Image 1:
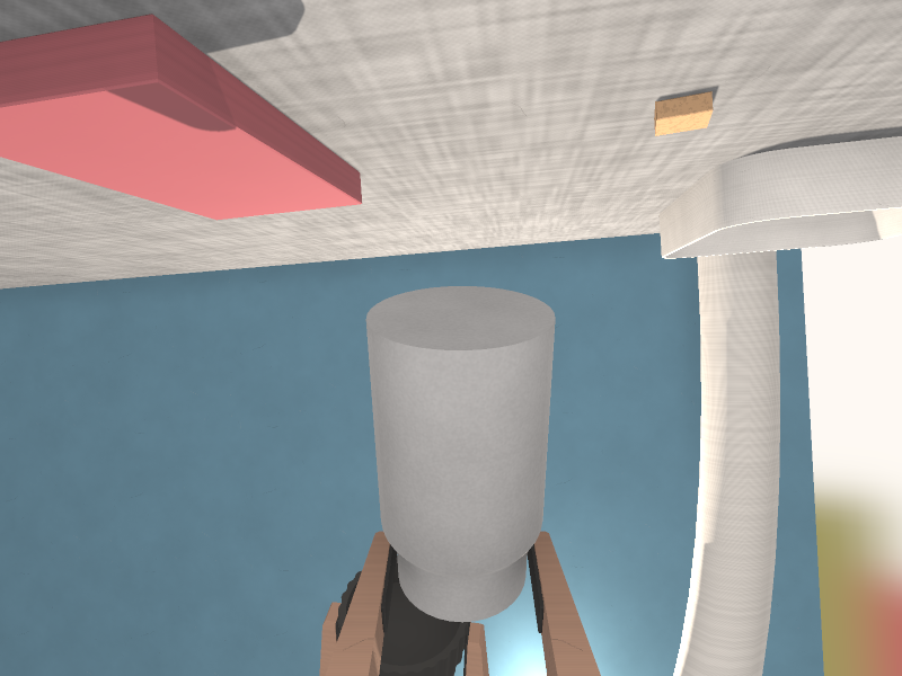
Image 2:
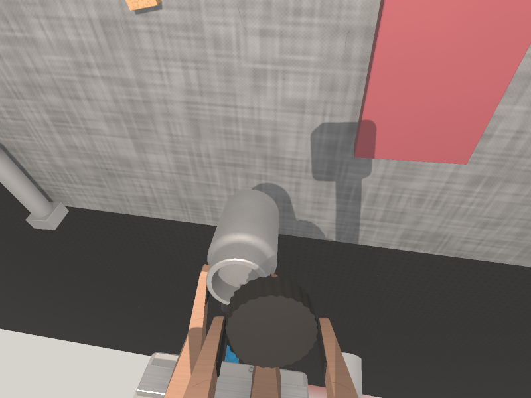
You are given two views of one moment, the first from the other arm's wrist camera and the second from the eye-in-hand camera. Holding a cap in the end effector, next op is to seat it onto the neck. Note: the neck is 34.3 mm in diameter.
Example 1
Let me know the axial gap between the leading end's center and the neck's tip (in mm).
23.8 mm
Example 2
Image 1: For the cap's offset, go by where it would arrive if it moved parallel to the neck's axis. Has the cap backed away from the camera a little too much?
Yes
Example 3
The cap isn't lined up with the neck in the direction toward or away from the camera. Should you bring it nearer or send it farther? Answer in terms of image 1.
Nearer
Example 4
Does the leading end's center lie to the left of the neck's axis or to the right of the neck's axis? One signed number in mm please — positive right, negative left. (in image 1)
-16.9
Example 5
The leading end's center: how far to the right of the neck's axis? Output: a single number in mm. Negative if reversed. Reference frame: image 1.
-16.9
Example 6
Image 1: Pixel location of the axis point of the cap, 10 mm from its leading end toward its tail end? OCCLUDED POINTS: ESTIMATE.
(403, 628)
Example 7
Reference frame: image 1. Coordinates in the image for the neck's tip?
(462, 570)
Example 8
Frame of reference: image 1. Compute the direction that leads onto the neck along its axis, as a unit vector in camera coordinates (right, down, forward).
[-0.01, -0.93, -0.38]
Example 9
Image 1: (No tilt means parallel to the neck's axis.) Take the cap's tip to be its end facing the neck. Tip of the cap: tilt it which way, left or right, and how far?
4° to the left
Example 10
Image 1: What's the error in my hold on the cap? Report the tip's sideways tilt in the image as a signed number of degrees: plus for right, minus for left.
4°
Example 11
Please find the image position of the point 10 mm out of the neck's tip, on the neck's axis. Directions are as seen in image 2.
(234, 298)
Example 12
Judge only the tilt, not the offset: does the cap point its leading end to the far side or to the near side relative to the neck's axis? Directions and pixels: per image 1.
Near side
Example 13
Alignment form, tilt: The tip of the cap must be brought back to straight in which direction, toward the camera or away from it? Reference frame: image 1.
The tip must be brought back 8° away from the camera.
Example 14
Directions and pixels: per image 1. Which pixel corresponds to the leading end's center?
(404, 607)
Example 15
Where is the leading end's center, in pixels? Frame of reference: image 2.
(270, 311)
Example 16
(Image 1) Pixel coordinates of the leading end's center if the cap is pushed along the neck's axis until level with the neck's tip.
(400, 546)
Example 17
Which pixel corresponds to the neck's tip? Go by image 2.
(237, 284)
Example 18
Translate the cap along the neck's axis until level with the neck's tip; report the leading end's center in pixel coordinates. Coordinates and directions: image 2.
(272, 276)
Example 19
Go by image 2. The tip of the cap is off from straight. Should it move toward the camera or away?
toward
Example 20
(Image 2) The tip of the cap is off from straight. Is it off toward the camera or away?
away
